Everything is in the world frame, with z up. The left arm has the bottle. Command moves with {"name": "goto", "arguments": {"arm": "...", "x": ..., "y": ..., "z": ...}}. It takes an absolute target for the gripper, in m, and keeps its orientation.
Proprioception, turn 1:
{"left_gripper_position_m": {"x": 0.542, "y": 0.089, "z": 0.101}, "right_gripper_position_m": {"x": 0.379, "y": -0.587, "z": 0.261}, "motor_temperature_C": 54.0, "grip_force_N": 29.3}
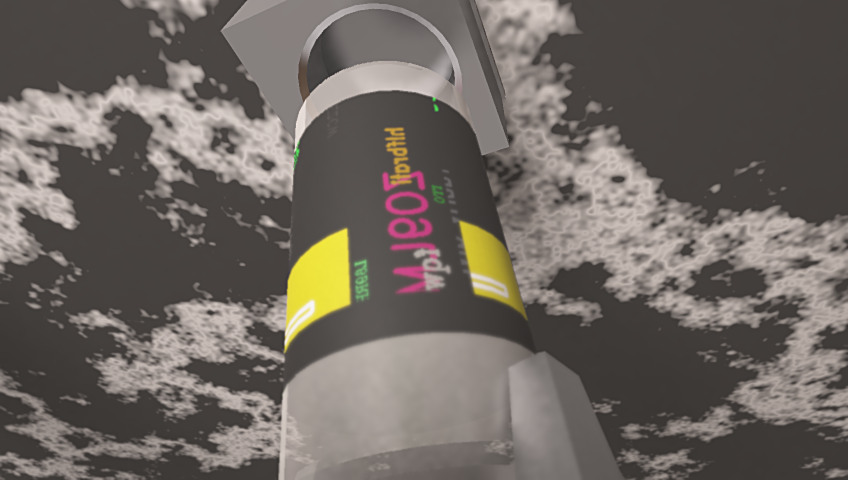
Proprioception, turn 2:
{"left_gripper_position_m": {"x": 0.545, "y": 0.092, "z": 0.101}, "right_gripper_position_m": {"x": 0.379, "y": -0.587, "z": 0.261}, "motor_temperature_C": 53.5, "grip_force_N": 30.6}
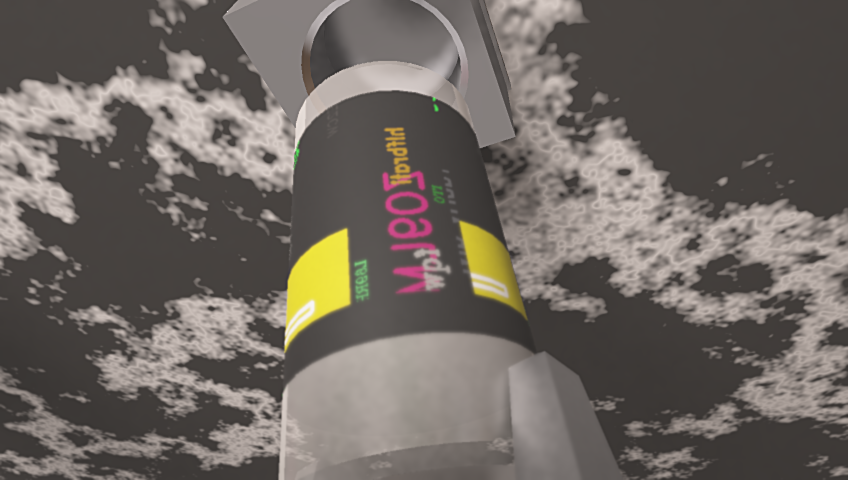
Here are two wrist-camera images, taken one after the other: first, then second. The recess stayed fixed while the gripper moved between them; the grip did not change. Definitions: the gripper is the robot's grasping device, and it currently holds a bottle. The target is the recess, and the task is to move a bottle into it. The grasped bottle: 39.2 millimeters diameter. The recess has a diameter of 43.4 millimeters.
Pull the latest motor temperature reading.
53.5 C
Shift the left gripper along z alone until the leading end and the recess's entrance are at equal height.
{"name": "goto", "arguments": {"arm": "left", "x": 0.545, "y": 0.092, "z": 0.065}}
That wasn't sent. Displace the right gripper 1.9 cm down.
{"name": "goto", "arguments": {"arm": "right", "x": 0.379, "y": -0.587, "z": 0.242}}
